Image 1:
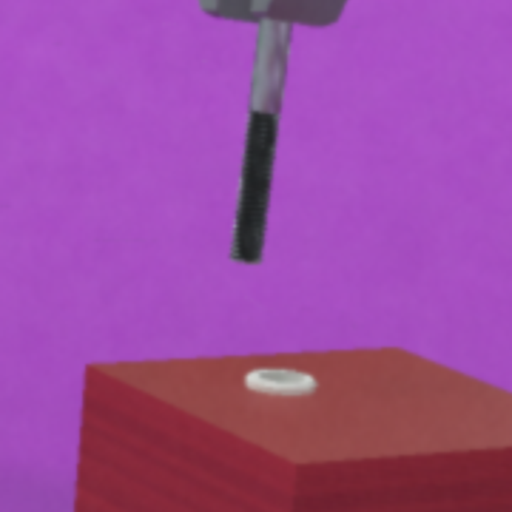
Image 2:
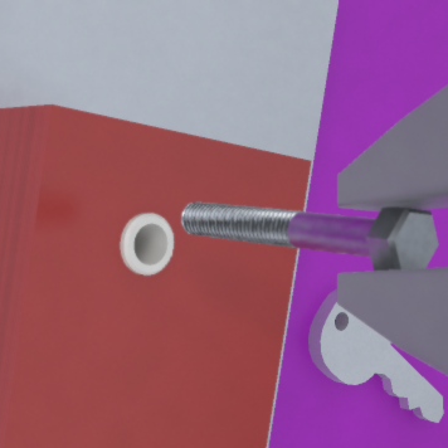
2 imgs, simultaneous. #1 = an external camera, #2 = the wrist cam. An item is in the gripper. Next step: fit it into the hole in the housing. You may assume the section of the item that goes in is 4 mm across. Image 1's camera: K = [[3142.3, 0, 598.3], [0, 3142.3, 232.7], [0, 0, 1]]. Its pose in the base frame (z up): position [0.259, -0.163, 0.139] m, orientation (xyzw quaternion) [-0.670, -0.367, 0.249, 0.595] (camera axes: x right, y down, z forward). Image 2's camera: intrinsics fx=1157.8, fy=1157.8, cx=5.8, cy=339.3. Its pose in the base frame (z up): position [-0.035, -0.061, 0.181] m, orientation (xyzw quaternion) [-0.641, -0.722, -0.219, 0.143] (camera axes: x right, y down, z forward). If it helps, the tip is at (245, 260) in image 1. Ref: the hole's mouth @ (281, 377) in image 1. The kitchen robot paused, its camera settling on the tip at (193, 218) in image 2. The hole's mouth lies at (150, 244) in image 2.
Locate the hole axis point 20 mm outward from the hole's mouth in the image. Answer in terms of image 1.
(296, 206)
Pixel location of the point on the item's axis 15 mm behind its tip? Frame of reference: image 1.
(261, 132)
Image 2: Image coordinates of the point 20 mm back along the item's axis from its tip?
(317, 231)
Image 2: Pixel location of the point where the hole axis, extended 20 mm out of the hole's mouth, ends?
(253, 255)
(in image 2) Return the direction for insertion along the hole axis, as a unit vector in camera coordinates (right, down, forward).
[-0.49, -0.13, 0.86]
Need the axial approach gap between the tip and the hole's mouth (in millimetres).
13.1
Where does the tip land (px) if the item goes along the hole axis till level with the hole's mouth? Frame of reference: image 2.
(129, 213)
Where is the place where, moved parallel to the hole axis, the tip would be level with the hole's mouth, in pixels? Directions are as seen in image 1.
(235, 372)
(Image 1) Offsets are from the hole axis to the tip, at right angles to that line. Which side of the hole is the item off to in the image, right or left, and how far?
Left, 5.3 mm
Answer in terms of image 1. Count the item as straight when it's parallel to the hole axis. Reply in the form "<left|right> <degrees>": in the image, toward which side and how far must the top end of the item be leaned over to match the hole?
left 2.4
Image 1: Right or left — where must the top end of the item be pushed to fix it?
It must be pushed to the left.
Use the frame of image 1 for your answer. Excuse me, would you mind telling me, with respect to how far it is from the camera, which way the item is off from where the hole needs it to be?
Too far from the camera
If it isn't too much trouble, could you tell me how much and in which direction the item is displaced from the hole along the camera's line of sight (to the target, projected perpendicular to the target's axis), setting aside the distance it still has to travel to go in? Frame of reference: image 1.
0.7 mm away from the camera
